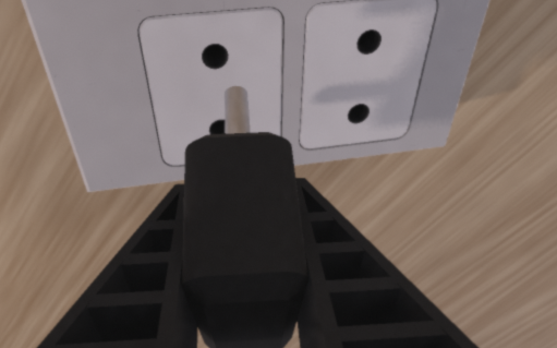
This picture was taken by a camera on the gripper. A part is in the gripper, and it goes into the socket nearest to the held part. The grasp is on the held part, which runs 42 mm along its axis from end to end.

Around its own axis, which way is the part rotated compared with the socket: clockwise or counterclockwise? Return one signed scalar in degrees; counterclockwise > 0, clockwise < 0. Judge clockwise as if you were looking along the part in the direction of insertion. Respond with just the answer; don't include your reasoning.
1.0
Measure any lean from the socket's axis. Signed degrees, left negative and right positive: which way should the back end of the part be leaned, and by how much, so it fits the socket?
+9.6°
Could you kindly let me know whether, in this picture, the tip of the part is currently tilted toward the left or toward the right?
The tip is tilted toward the right.
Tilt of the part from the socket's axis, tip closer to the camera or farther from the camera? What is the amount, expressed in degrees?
16.9° closer
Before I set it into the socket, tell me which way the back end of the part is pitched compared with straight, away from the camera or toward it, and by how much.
Away from the camera by 16.9°
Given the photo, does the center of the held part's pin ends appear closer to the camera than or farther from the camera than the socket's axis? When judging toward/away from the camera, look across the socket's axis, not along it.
Closer
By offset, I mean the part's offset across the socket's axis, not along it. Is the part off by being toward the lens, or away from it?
Toward the lens, 2 mm.
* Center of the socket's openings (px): [218, 95]
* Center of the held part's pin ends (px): [237, 124]
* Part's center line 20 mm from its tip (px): [241, 210]
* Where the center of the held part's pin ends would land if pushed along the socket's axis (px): [226, 86]
